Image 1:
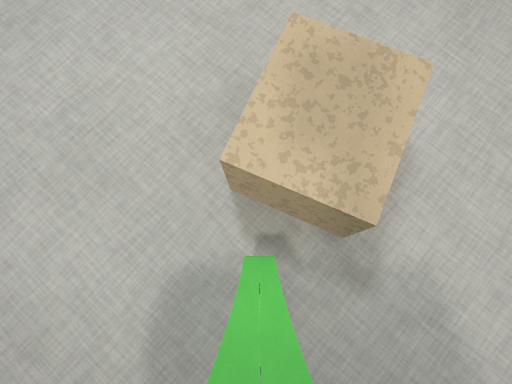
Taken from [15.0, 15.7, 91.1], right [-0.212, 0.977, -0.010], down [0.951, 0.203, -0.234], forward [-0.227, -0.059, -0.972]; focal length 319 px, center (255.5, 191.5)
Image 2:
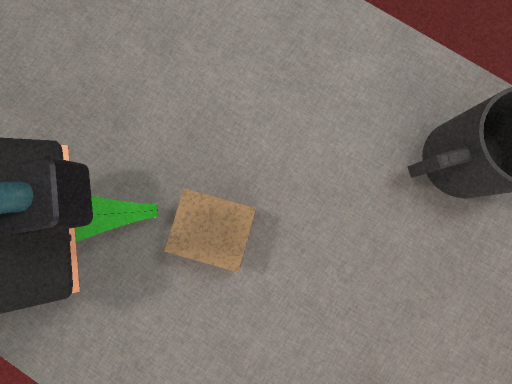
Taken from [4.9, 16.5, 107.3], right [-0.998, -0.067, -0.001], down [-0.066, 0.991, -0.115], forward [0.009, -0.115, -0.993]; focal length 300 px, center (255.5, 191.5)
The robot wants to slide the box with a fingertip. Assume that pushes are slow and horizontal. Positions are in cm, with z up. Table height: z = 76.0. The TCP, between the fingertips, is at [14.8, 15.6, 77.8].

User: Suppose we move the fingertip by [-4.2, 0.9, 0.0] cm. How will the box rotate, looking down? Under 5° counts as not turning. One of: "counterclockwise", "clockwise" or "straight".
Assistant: straight

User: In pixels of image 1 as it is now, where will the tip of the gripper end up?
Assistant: [300, 170]

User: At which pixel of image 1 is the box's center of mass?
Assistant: [319, 134]

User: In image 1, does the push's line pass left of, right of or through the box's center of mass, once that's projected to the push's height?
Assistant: Through it

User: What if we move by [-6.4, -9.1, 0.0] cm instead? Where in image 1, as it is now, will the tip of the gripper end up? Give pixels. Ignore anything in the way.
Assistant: [99, 83]
